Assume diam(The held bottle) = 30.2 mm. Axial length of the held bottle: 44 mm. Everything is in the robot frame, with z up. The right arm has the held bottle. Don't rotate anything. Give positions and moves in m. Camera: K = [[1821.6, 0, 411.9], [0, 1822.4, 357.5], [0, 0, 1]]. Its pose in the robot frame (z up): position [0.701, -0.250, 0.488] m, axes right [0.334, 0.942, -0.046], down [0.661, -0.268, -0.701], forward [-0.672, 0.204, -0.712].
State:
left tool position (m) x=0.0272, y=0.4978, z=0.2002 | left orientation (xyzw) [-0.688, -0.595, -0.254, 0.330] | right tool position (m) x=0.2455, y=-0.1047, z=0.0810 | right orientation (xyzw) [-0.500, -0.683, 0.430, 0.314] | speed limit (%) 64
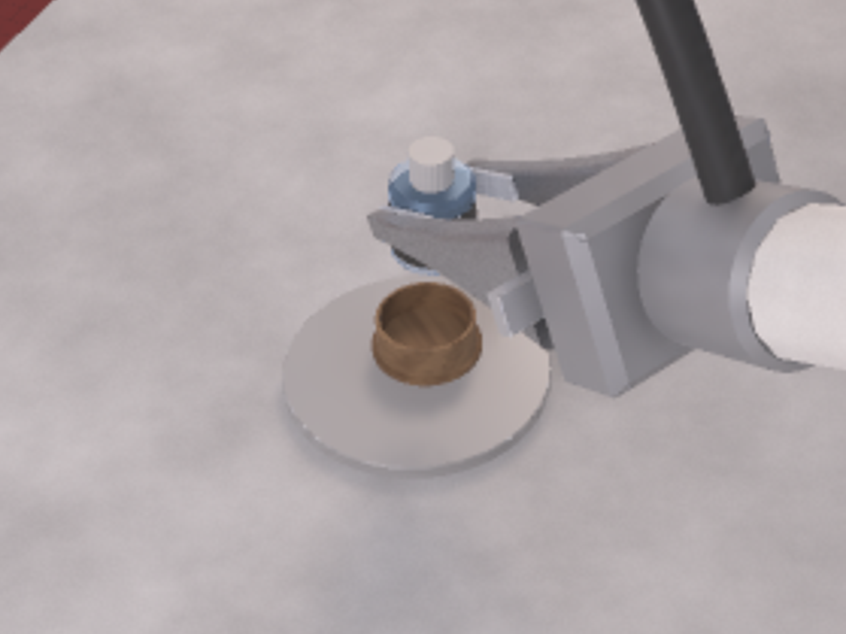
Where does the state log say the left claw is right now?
x=0.0272, y=0.4978, z=0.2002
